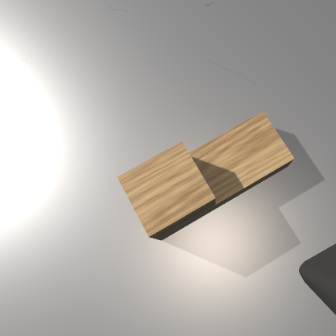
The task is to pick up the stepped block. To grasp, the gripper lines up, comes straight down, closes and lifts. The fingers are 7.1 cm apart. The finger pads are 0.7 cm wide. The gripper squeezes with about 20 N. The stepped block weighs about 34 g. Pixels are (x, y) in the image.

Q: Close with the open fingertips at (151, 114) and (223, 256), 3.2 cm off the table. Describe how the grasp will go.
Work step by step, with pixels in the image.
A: Way in: clear.
The fingers overlap it by 0.6 cm from their tips.
Width at the pads: 2.8 cm
Once gripped, the pads press on it head-on.
Weight: about 34 g
Center of mass: (198, 180), 0.6 cm horizontally from the middle of where it's gripped
The pads can hold that.
Answer: It's held firmly, and lifts cleanly.
